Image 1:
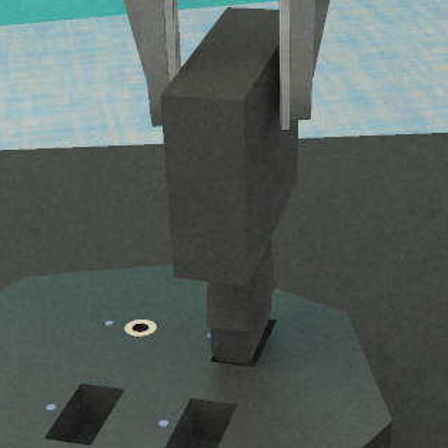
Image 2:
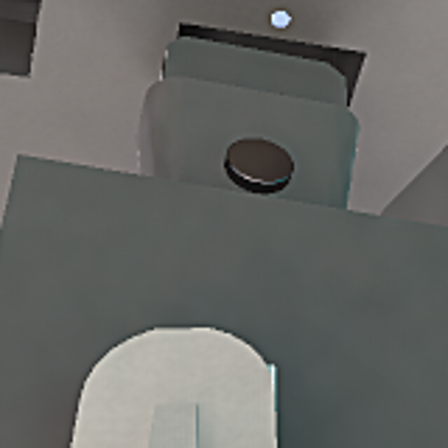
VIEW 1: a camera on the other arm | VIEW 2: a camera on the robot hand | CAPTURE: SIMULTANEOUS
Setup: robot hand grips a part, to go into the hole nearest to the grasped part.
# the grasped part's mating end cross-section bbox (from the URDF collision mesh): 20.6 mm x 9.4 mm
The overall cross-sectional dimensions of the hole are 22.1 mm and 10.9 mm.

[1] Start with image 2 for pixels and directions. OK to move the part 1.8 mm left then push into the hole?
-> Not yet. That move goes the wrong way. Swing the part's rear end 3.0° right, pivoting on its tip. Shift the part 1.8 mm right. Then guide it straight in.
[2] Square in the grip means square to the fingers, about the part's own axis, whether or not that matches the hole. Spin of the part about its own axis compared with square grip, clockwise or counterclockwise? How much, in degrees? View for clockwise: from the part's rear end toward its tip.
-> 14.9° clockwise
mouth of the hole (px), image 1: [244, 340]
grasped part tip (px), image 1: [242, 342]
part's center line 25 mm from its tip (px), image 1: [239, 248]
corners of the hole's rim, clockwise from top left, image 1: [234, 315], [277, 319], [255, 367], [210, 361]
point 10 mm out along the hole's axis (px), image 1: [243, 303]
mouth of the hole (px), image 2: [264, 75]
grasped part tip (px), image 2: [248, 76]
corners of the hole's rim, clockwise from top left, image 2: [180, 22], [366, 52], [343, 124], [163, 97]
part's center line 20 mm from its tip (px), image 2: [247, 186]
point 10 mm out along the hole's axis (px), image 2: [269, 127]
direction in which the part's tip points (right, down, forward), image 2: [-0.03, -0.61, 0.80]
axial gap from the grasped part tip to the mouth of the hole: 0.6 mm
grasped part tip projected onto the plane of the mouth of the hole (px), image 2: [248, 72]
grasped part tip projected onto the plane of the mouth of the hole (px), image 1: [242, 344]
